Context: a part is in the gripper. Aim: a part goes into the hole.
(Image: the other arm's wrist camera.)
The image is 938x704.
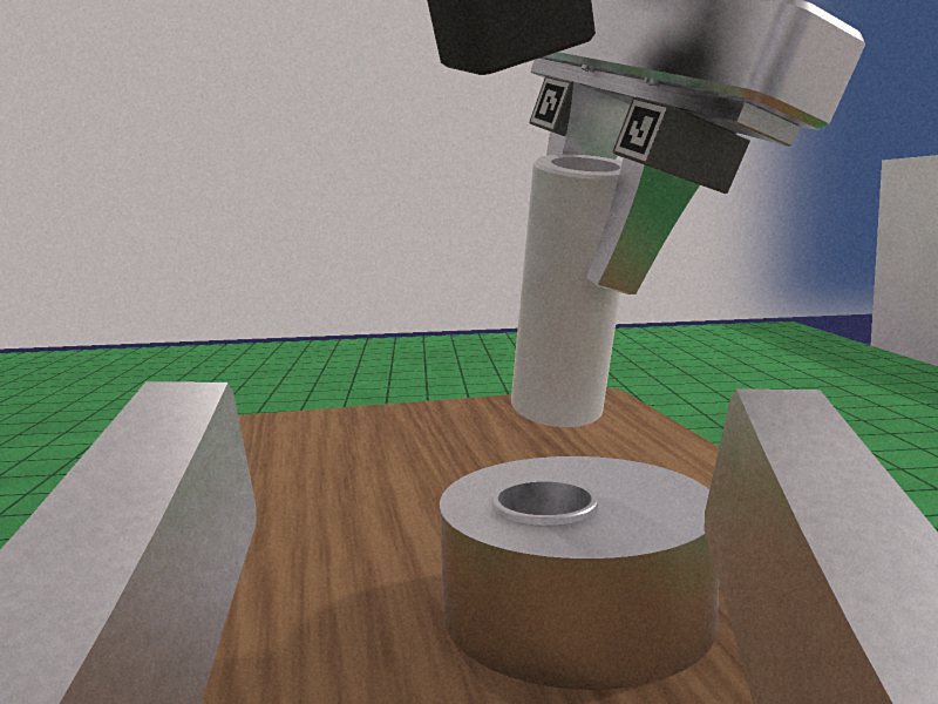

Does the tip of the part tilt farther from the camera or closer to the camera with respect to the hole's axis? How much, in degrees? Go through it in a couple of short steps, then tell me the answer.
If it were straight, the part would be seen about 76° from end-on
It's seen about 62° from end-on
Its upper end leans 76 - 62 = 14° closer to the camera, so its tip points farther from the camera
Answer: Farther, 14 degrees

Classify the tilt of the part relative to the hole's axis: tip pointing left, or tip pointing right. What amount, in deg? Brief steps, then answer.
Tip at (556, 404)
50 mm back along its center line: (572, 272)
If it were straight, that would be at (555, 264)
The difference has a component of 16.6 px right
At about 2.95 px/mm, that's 16.6 / 2.95 = 5.6 mm
Its upper end leans asin(5.6 / 50) = 6° that way, so its tip points left
Answer: Left, 6 degrees

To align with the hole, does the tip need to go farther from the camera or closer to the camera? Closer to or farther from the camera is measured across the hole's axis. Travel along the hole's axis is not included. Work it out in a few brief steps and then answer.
Tip at (556, 404), hole at (544, 497)
Gap along the axis ≈ 32.1 mm
Pushed straight in, it lands at (557, 489)
Its miss has a component of 8.4 px farther from the camera
Scale that way ≈ 0.98 px/mm
Offset = 8.4 / 0.98 = 8.6 mm
Answer: Closer

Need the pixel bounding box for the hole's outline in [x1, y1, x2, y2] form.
[498, 481, 591, 515]

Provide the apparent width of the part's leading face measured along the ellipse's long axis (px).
92 px

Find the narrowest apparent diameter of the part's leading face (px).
43 px

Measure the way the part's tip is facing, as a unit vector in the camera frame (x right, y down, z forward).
[-0.06, 0.91, 0.41]
